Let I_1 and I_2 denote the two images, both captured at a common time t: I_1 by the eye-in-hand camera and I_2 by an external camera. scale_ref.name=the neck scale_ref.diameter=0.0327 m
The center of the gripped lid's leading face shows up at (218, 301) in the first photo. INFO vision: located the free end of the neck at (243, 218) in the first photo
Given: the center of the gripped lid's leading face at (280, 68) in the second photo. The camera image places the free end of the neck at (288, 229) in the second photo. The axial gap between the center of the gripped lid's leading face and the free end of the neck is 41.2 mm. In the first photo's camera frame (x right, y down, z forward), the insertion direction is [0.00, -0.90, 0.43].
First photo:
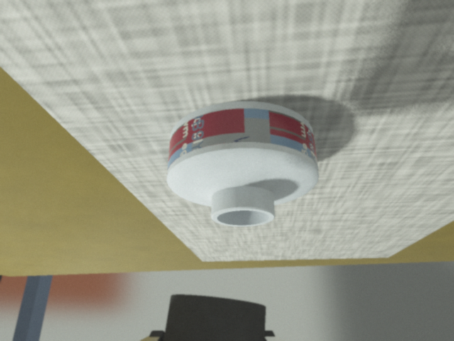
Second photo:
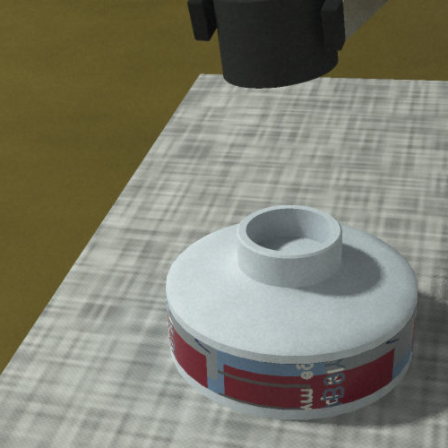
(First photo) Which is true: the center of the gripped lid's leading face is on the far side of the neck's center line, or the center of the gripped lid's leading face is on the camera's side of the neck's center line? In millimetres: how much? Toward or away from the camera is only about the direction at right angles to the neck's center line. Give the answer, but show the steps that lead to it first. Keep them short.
The first photo: leading end at (218, 301), neck at (243, 218)
The second photo: leading end at (280, 68), neck at (288, 229)
Let g be the gap along the axis, d the offset away from the first photo's camera, and s the offset to the right in the first photo
s ≈ -11.2 mm
In the first photo it looks 30.9 mm out along the axis: 0.96 g + 0.28 d + 0.01 s = 30.9
In the second photo it looks 51.5 mm out along the axis: 0.86 g - 0.49 d - 0.13 s = 51.5
Solving: g = 41.1 mm, d = -30.1 mm
So: 30.1 mm to the camera's side

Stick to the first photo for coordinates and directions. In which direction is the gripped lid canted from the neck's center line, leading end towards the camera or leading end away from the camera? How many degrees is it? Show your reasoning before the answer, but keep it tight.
If it were straight, the gripped lid would be seen about 87° from end-on
It's seen about 86° from end-on
Its tail end leans 87 - 86 = 1° towards the camera, so its leading end points away from the camera
So: 1° away
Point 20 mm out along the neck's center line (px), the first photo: (244, 258)
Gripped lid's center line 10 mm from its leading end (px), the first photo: (215, 330)
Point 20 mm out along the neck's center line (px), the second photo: (289, 172)
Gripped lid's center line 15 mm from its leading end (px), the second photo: (275, 22)
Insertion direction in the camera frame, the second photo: [0.10, 0.85, 0.52]
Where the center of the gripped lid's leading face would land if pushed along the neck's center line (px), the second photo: (279, 182)
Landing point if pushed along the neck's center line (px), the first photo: (218, 198)

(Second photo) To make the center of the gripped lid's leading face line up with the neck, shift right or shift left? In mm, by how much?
3.0 mm right

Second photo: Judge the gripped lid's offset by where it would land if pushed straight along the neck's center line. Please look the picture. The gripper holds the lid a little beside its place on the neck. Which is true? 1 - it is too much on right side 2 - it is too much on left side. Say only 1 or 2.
2

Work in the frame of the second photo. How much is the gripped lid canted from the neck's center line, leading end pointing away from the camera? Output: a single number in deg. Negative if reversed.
-2

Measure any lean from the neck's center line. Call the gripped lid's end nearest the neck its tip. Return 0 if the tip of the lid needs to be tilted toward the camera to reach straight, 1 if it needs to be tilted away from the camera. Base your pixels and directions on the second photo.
1

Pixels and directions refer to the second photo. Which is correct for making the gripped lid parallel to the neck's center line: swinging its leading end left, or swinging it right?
Left

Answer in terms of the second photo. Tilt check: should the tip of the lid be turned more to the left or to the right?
left
